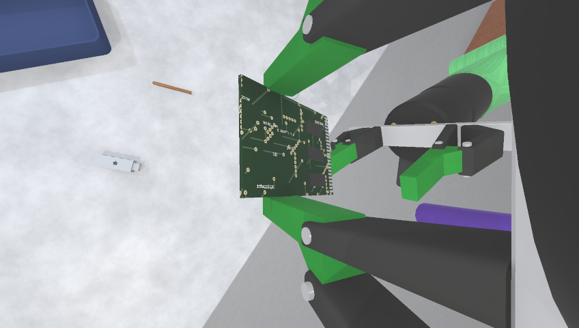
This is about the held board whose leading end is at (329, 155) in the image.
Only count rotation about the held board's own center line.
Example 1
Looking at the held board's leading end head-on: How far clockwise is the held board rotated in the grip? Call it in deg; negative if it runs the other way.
8

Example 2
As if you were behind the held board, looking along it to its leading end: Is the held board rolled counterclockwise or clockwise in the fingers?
counterclockwise

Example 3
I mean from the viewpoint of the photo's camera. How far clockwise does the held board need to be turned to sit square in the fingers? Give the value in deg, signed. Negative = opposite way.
8
